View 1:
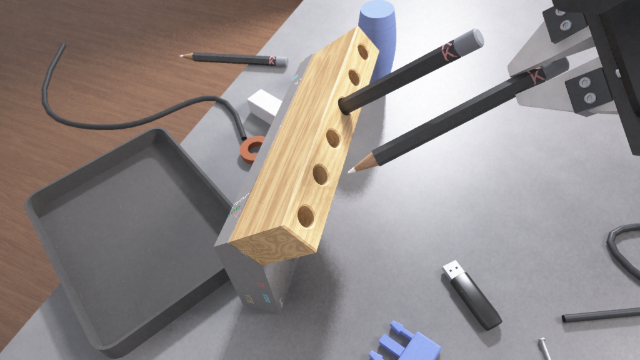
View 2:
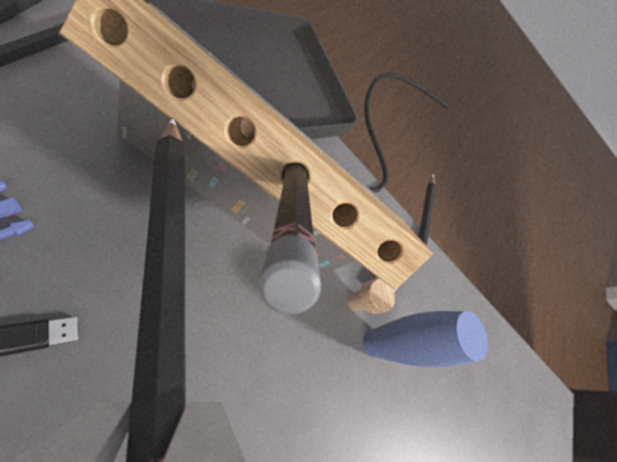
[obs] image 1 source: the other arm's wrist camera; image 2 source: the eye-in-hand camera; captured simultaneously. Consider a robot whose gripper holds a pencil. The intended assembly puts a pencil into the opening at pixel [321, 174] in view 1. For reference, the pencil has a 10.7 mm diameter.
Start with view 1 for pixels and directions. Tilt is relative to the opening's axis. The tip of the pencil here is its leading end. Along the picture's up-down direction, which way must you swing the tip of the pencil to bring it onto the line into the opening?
Upward
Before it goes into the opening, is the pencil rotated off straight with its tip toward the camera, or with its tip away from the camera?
It's rotated with its tip toward the camera.
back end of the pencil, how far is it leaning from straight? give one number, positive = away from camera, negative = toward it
+31°
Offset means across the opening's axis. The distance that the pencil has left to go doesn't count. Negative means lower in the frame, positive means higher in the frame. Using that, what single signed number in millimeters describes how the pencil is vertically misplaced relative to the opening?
-4.6 mm
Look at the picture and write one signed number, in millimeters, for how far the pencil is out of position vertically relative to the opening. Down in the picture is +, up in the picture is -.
+4.6 mm
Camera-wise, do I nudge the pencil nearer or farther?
nearer
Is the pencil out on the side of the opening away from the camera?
Yes
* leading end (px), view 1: (348, 172)
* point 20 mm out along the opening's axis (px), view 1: (346, 165)
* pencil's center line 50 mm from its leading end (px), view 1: (424, 133)
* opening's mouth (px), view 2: (179, 82)
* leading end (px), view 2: (172, 120)
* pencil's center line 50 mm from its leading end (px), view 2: (168, 210)
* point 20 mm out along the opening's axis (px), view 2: (158, 78)
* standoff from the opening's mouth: 8.7 mm
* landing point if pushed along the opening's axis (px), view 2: (180, 119)
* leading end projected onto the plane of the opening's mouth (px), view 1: (337, 176)
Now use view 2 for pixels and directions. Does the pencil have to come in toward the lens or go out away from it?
in
